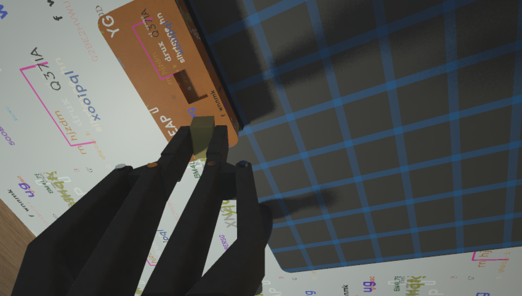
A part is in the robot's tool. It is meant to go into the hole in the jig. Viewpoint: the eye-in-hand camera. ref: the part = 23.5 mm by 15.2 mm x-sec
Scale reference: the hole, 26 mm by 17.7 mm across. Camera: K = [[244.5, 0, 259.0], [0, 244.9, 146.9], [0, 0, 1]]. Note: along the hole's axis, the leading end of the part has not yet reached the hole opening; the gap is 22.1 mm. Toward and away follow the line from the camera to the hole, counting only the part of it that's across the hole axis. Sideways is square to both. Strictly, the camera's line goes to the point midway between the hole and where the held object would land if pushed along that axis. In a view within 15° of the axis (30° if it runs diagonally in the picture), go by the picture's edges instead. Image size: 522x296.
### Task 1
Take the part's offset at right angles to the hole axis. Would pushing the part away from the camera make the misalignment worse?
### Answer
Yes
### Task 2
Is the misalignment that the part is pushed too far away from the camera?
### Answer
Yes
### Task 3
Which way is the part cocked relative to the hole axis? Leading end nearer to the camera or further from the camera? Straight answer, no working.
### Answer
further
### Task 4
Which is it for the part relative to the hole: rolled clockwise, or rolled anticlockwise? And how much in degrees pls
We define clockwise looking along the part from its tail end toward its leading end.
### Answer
clockwise, 20°
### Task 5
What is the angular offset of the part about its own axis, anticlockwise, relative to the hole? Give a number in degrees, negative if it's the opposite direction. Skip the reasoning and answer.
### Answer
-20
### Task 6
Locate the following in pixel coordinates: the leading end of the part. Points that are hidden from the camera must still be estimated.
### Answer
(205,130)
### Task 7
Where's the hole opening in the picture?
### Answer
(190,85)
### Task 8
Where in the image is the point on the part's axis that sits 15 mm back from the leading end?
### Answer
(204,137)
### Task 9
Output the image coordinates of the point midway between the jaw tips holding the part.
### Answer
(205,137)
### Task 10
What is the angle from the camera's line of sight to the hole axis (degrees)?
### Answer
17°
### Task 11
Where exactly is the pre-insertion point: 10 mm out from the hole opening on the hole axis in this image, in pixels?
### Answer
(188,88)
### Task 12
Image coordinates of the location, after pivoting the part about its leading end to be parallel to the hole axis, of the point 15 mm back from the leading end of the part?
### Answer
(202,138)
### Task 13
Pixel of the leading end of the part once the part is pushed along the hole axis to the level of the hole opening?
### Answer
(209,120)
